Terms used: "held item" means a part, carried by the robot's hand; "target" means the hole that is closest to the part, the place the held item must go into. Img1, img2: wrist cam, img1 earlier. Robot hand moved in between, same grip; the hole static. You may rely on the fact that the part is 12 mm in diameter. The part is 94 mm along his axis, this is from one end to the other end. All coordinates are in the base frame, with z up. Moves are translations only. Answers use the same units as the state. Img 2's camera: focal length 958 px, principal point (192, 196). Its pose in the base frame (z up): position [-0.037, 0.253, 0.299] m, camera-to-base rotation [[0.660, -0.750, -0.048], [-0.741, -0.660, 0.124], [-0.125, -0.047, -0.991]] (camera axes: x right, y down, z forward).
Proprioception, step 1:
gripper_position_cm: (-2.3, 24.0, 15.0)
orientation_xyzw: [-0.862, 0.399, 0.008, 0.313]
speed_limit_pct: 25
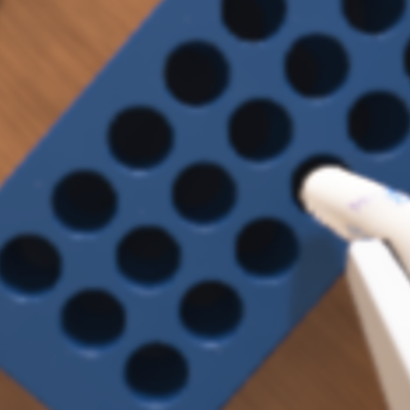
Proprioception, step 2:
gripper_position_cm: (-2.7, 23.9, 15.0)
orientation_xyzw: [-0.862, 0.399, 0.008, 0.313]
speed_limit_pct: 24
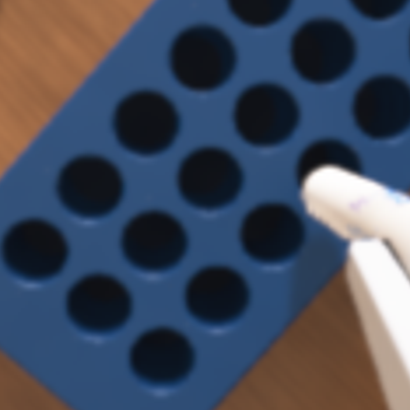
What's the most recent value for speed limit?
24%

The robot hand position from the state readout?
(-2.7, 23.9, 15.0)
